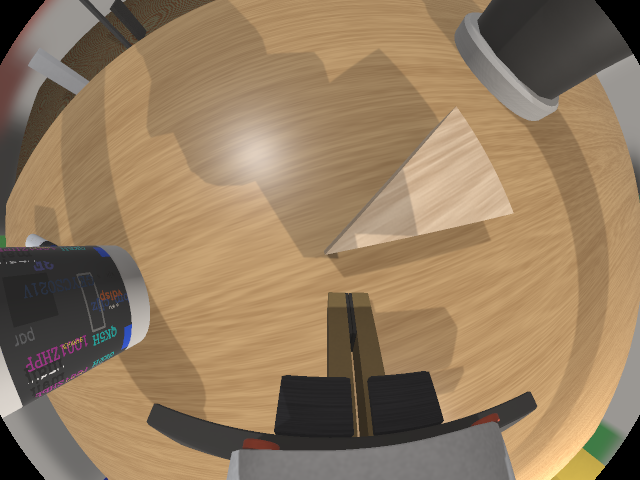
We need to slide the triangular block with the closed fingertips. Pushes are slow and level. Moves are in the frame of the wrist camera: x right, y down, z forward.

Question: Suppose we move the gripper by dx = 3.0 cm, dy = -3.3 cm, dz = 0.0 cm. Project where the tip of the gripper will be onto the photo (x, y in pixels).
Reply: (426, 211)

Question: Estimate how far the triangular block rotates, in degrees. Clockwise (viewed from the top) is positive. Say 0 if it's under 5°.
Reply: 13
